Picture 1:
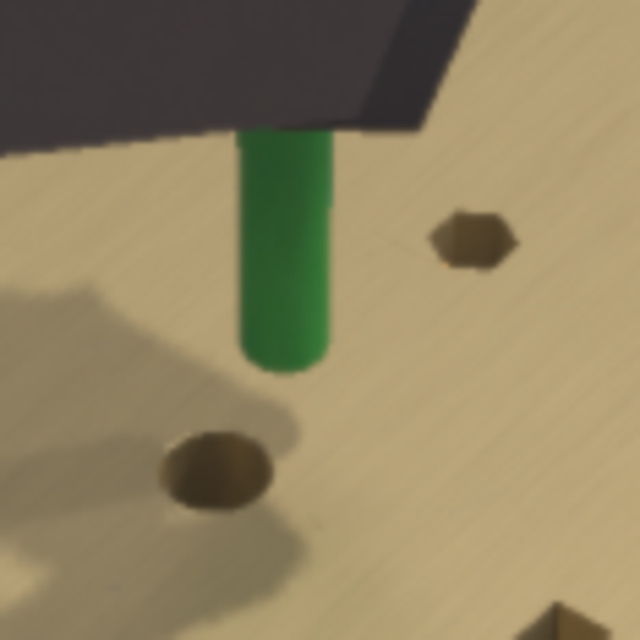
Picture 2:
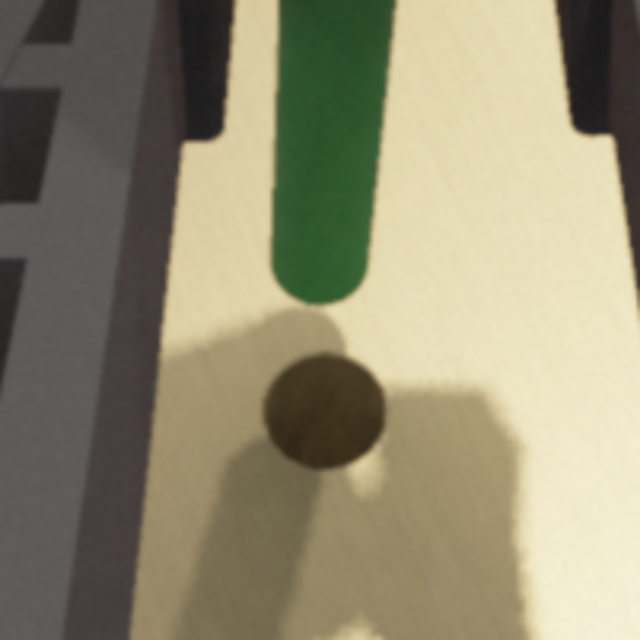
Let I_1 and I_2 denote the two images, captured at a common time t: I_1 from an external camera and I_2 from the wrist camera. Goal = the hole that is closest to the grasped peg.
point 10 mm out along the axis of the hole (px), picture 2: (319, 343)
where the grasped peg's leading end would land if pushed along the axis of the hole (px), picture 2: (323, 327)
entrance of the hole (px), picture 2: (324, 410)
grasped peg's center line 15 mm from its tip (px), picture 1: (284, 194)
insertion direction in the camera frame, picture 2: [0.05, 0.58, 0.81]
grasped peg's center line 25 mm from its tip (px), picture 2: (333, 62)
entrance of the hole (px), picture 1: (216, 469)
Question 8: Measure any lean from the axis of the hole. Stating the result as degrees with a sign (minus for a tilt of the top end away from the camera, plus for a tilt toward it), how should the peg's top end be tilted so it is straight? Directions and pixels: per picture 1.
-4°
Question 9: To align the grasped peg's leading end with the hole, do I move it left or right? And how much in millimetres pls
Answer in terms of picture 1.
left, 5.1 mm
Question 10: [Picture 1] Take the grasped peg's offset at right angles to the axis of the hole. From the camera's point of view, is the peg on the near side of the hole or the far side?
The far side.
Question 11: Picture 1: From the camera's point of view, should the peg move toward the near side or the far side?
Toward the near side.
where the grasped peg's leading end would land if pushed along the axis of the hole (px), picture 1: (287, 439)
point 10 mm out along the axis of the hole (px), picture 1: (211, 367)
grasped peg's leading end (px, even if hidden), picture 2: (319, 266)
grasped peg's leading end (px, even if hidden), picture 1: (284, 347)
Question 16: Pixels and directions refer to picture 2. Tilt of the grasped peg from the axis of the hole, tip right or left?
left
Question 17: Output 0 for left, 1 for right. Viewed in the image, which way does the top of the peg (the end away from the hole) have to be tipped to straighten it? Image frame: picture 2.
0
